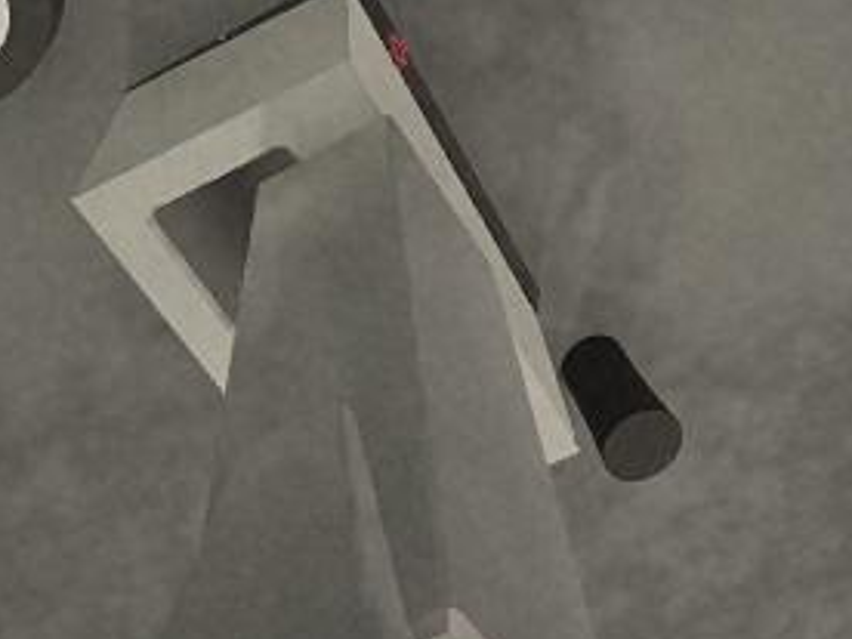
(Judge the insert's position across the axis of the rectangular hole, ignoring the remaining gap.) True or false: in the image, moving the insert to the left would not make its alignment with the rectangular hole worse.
True
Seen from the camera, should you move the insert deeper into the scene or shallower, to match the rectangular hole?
Deeper
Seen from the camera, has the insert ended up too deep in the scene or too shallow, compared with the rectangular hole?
Too shallow
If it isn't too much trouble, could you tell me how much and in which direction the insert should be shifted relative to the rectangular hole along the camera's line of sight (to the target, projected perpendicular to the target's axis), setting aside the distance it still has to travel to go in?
8 mm away from the camera
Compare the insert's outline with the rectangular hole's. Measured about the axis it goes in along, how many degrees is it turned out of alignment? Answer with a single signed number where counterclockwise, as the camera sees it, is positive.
+3 degrees
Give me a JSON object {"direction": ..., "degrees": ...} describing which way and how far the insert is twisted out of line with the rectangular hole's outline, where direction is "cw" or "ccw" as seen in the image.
{"direction": "ccw", "degrees": 3}
